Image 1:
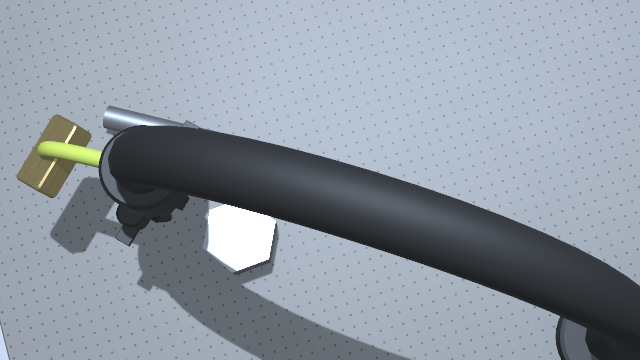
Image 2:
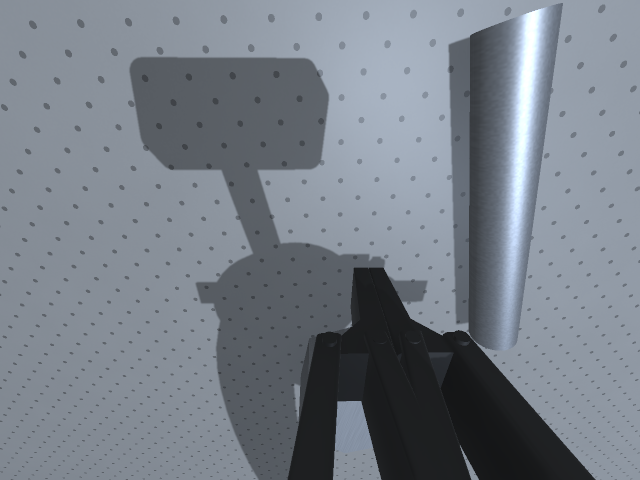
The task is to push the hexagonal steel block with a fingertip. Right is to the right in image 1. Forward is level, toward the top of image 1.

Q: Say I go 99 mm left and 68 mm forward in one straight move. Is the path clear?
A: Yes.
